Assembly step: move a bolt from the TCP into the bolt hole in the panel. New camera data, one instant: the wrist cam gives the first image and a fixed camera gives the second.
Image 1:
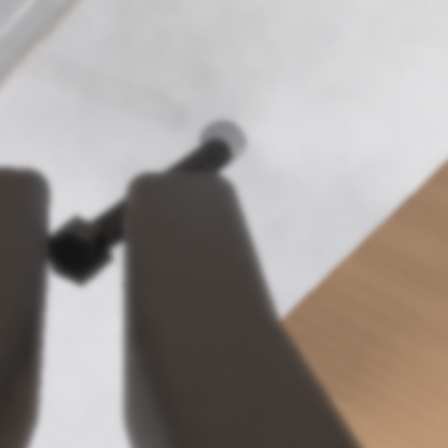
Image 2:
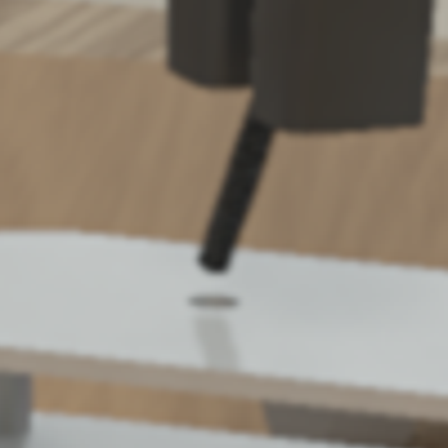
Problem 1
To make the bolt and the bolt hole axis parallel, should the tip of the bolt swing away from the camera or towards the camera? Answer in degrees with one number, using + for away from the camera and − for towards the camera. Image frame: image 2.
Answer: -27

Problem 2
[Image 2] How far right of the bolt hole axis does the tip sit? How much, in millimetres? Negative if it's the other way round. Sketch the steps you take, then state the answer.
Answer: Tip at (213, 263), bolt hole at (213, 301)
Gap along the axis ≈ 3.4 mm
Pushed straight in, it lands at (211, 304)
Its miss has a component of 1.9 px left
Scale that way ≈ 12.52 px/mm
Offset = 1.9 / 12.52 = 0.2 mm
So: -0.2

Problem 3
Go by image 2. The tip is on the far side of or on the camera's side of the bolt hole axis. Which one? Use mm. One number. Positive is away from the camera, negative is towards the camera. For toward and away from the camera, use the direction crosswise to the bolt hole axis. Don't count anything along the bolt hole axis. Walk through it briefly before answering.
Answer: Image 2: tip at (213, 263), bolt hole at (213, 301)
Image 1: tip at (218, 152), bolt hole at (222, 142)
Let g be the gap along the axis, d the offset away from image 2's camera, and s the offset to the right in image 2
s ≈ -0.1 mm
In image 2 it looks 3.1 mm out along the axis: 0.96 g + 0.28 d = 3.1
In image 1 it looks -0.4 mm across the axis (right is positive): 0.82 d - 0.58 s = -0.4
Solving: g = 3.4 mm, d = -0.6 mm
So: -0.6

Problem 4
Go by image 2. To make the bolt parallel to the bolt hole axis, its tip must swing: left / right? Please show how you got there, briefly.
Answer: Tip at (213, 263)
10 mm back along its center line: (243, 174)
If it were straight, that would be at (217, 143)
The difference has a component of 26.7 px right
At about 12.72 px/mm, that's 26.7 / 12.72 = 2.1 mm
Its back end leans asin(2.1 / 10) = 12° that way, so its tip points left
So: Right
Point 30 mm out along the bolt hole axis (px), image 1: (241, 296)
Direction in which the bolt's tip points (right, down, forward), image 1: [0.51, -0.28, 0.81]
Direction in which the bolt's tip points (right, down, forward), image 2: [-0.24, 0.69, 0.68]
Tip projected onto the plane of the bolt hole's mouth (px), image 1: (217, 137)
